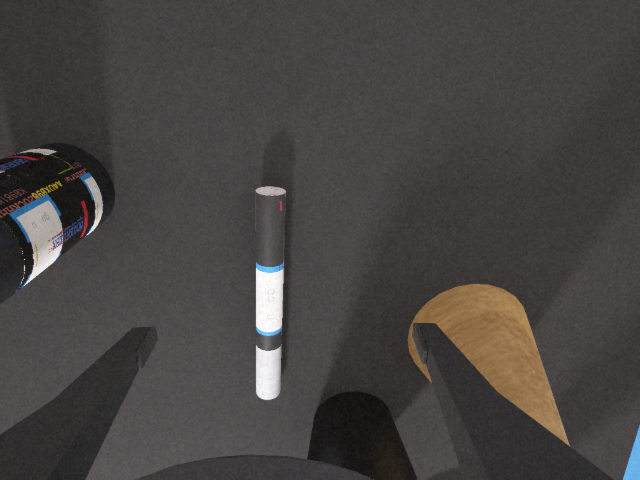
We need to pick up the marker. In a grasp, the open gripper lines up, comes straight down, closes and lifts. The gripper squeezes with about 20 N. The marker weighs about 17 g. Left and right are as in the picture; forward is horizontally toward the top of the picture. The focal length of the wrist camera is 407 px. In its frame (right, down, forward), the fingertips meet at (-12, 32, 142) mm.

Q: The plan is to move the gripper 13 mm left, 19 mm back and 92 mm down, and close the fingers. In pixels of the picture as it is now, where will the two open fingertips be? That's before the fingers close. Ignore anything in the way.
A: (194, 259) and (349, 258)

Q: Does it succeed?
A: Yes.

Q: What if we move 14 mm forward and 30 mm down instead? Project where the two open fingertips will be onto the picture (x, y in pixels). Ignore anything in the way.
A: (177, 256) and (398, 254)

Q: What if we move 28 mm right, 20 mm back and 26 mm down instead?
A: (251, 332) and (458, 329)

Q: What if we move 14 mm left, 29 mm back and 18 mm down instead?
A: (149, 362) and (362, 359)

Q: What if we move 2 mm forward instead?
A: (156, 328) and (412, 324)

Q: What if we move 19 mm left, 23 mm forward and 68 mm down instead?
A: (158, 205) and (345, 203)

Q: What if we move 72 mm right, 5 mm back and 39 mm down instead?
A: (354, 285) and (553, 282)
